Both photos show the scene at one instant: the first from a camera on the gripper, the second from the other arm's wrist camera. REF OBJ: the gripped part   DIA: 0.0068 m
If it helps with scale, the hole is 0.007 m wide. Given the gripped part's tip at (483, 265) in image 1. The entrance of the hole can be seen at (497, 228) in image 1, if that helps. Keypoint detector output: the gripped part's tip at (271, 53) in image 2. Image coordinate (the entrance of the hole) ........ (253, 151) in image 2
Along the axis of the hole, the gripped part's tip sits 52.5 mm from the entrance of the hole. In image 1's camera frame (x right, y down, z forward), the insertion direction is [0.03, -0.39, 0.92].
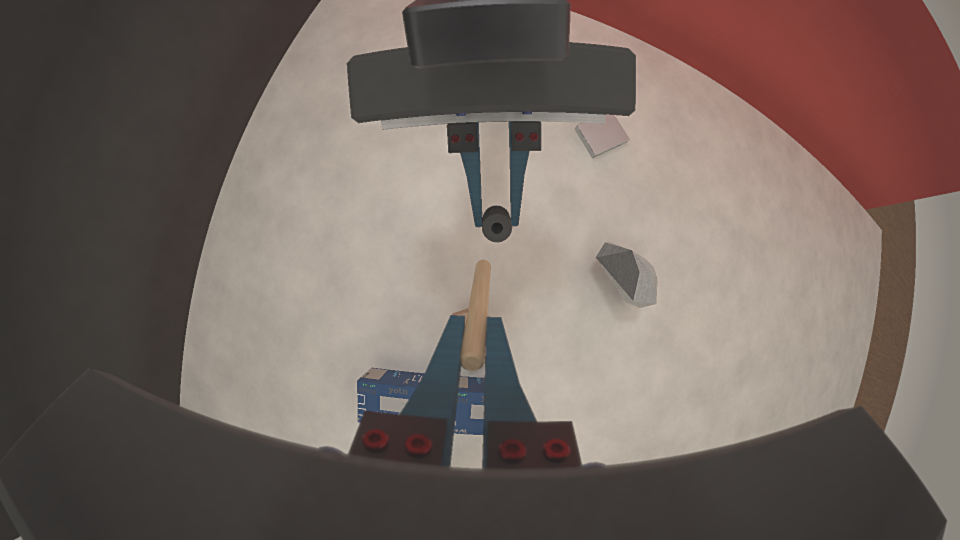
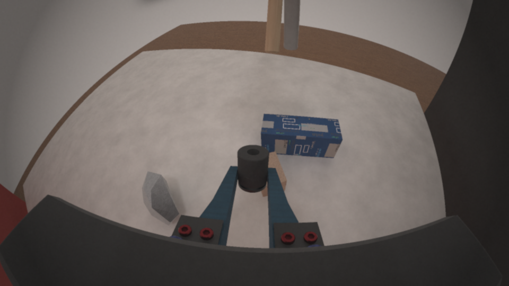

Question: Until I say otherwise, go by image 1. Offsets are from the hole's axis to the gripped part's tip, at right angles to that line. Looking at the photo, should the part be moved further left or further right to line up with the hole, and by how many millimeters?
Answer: Further right, 7 mm
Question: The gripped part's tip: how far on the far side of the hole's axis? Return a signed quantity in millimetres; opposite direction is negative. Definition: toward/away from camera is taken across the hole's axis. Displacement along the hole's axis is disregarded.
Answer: 2
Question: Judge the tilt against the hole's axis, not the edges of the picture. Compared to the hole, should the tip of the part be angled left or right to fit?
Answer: Left.
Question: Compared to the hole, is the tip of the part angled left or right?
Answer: Right.
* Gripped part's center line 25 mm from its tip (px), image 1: (480, 292)
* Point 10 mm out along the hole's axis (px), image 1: (497, 233)
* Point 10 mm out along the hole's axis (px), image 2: (253, 135)
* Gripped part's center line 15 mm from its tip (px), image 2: (274, 22)
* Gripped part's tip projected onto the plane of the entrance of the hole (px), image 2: (266, 150)
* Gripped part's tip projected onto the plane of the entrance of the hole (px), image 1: (485, 231)
